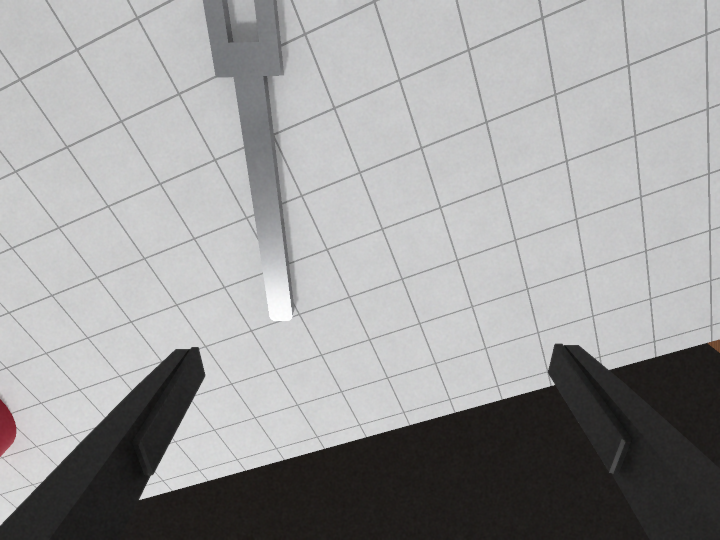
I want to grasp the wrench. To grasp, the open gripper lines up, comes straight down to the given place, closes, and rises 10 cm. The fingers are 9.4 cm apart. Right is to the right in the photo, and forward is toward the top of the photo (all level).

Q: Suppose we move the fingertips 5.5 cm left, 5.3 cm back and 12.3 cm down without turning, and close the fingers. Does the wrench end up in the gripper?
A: Yes.

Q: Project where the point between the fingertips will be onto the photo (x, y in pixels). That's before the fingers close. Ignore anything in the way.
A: [277, 299]

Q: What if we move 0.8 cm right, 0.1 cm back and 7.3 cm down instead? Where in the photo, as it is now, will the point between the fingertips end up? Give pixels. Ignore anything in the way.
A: [389, 254]

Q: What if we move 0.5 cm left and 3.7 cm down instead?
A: [357, 292]
